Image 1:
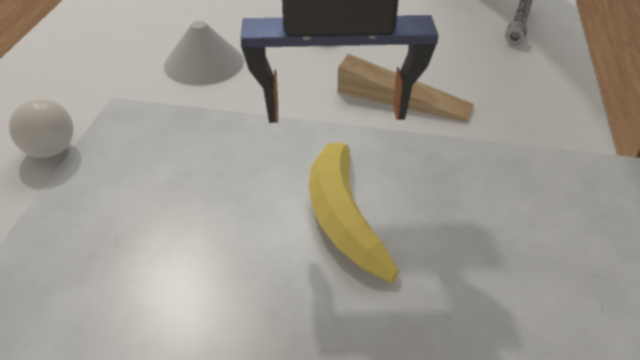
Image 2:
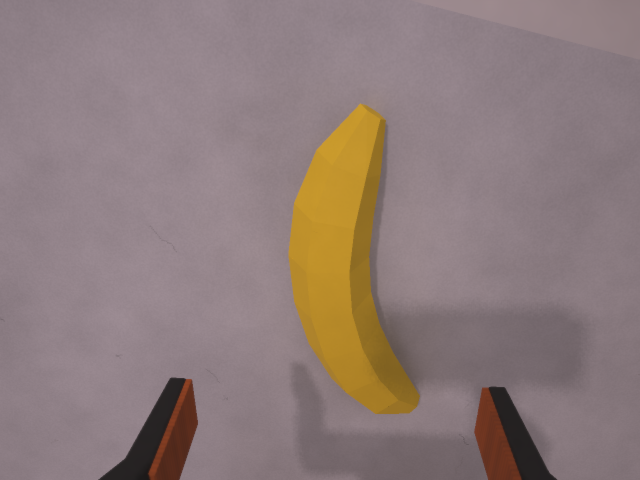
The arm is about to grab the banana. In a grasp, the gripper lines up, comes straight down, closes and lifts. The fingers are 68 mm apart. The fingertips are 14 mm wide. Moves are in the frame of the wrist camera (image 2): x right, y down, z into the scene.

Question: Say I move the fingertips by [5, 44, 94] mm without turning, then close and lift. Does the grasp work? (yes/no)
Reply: no

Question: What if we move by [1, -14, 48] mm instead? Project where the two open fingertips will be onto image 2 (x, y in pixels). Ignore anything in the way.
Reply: [233, 315] and [437, 320]

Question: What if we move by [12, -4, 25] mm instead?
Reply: [256, 359] and [491, 365]

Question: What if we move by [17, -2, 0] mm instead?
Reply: [265, 391] and [549, 400]

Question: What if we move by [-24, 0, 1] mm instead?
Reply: [99, 400] and [378, 408]

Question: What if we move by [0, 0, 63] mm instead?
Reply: [237, 347] and [424, 352]

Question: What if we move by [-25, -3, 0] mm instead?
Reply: [93, 390] and [373, 398]

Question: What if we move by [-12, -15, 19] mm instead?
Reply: [168, 328] and [413, 334]
